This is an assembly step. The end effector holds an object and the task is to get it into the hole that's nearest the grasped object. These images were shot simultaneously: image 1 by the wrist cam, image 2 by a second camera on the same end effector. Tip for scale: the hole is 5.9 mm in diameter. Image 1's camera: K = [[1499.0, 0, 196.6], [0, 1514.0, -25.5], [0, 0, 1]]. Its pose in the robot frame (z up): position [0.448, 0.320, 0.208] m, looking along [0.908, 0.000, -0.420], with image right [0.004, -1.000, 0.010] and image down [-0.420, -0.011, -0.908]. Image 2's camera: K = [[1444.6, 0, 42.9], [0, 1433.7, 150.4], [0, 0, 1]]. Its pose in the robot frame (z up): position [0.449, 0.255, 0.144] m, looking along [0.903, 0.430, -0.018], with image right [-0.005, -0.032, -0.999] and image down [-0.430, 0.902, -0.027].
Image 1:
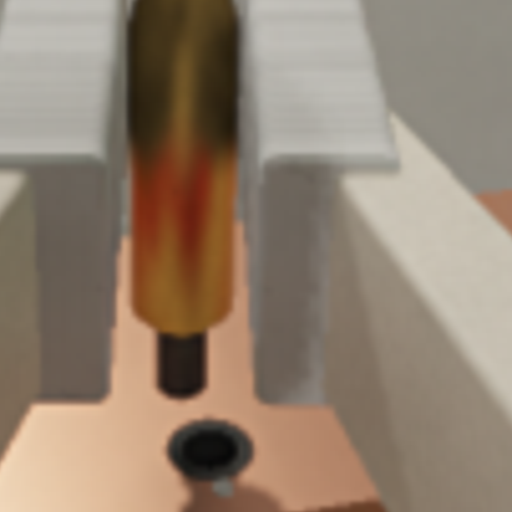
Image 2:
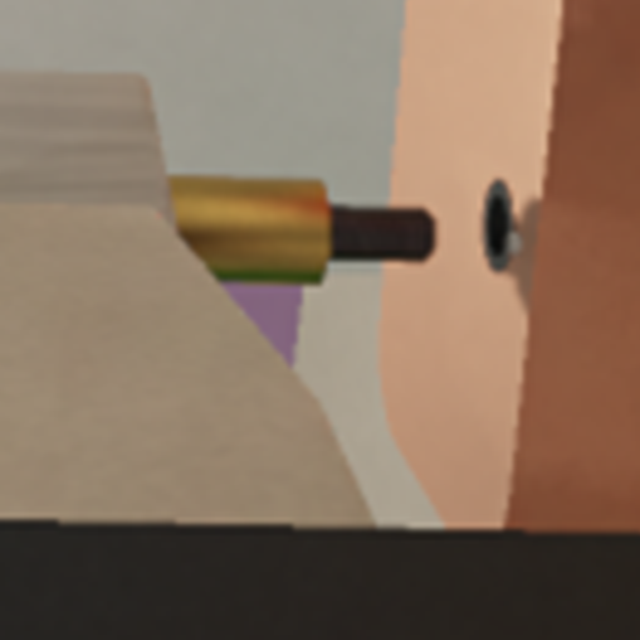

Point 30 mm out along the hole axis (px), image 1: [214, 199]

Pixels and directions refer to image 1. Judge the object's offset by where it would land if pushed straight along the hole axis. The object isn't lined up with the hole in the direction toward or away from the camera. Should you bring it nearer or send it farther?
Nearer

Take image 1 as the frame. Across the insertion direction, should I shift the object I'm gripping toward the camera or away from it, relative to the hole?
I should shift it toward the camera.
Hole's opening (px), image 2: [497, 226]

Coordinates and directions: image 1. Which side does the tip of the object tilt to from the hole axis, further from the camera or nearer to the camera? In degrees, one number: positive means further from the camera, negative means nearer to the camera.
-0.1
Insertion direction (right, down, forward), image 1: [-0.01, 0.91, 0.42]
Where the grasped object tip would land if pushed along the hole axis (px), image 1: [180, 425]
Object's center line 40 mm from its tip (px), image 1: [183, 40]

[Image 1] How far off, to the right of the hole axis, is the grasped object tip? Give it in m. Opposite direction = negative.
-0.0030

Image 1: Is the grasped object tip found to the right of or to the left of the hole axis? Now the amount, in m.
Left, 0.0030 m
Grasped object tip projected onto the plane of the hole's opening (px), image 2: [482, 236]
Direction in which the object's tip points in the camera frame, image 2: [1.00, 0.03, 0.02]
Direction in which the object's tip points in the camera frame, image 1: [-0.01, 0.91, 0.42]
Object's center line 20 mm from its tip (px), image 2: [225, 229]
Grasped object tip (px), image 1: [181, 388]
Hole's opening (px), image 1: [210, 449]
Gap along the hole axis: 0.0048 m
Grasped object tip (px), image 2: [432, 235]
